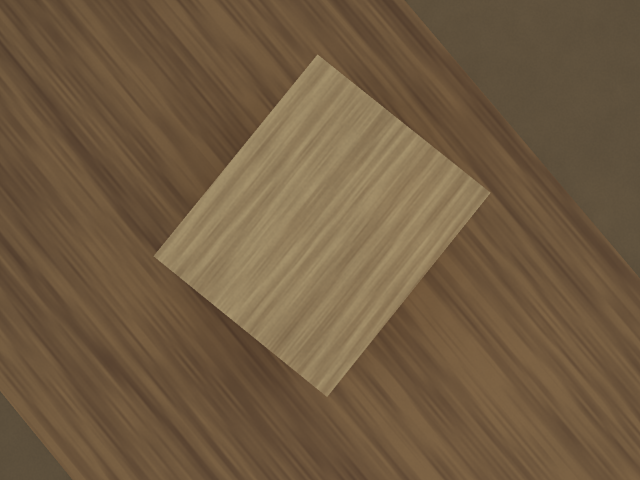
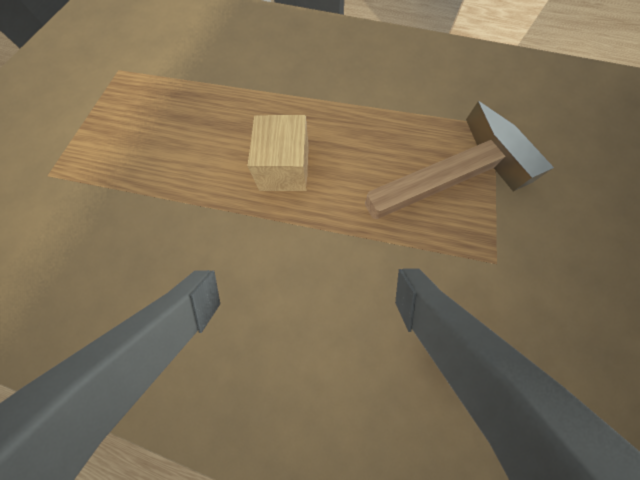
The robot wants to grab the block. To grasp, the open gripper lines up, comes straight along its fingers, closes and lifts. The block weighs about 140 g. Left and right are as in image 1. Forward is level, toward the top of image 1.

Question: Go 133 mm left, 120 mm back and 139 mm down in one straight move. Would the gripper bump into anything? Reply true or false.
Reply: true
